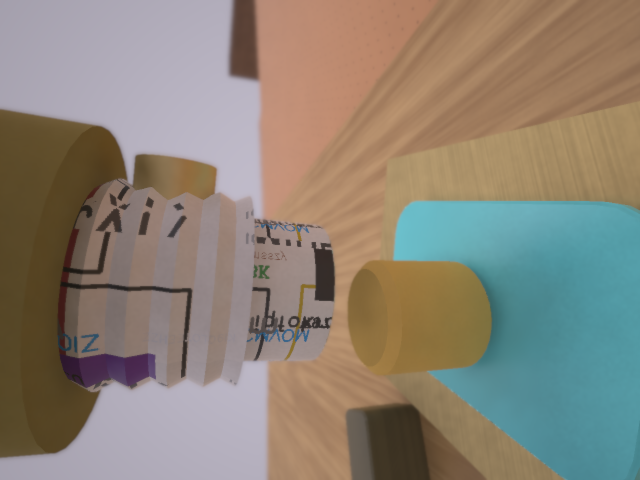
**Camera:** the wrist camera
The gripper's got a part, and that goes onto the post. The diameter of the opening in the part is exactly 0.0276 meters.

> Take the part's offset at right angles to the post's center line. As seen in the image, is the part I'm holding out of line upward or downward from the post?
upward

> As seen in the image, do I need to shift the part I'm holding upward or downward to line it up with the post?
downward

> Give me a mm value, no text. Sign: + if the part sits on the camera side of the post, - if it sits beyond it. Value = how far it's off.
-5.0

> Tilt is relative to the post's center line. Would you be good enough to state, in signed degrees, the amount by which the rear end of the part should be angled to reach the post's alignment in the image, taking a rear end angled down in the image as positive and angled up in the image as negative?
+3°

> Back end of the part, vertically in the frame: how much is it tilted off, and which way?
3°, up

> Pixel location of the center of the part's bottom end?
(312,290)

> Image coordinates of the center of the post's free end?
(365,316)

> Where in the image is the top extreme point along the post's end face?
(362,269)

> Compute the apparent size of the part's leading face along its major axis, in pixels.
135

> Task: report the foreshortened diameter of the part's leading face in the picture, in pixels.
40

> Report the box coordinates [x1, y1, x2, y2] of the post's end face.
[347, 268, 387, 366]

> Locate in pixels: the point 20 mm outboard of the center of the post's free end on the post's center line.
(277,319)

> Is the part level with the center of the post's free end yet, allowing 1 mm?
No

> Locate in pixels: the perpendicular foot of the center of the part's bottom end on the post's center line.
(319,318)

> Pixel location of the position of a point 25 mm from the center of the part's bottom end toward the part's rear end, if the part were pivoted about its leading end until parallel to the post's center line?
(198,292)

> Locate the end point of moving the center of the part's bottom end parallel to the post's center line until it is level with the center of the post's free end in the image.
(355,290)
